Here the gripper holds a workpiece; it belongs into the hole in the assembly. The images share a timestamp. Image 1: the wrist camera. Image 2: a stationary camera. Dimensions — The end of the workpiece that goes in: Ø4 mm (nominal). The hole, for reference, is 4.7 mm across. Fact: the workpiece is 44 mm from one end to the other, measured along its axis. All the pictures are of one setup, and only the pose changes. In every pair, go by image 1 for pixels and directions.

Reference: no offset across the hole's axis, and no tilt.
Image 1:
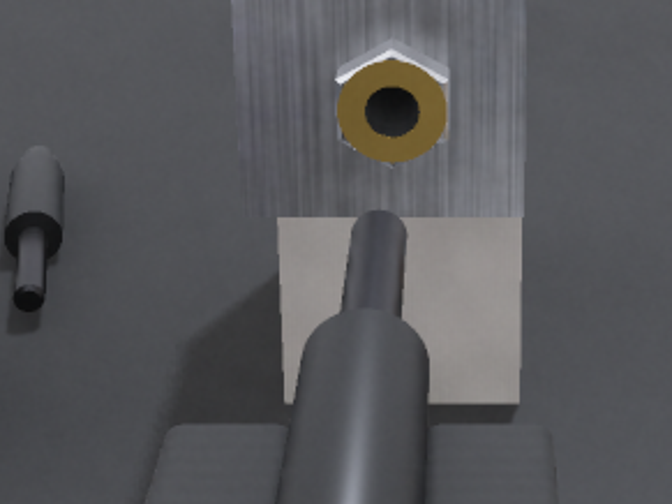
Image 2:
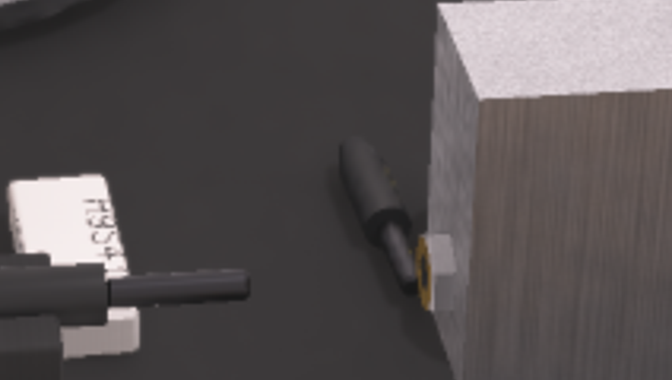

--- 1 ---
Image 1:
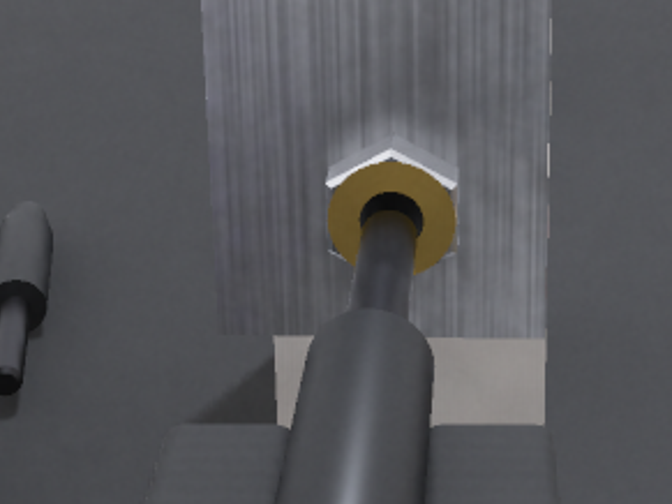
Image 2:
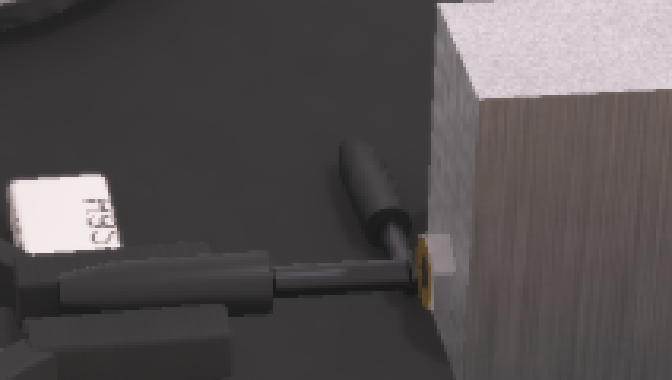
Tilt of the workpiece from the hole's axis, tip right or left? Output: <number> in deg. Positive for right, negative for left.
0
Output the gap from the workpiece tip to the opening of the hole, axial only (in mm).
2 mm
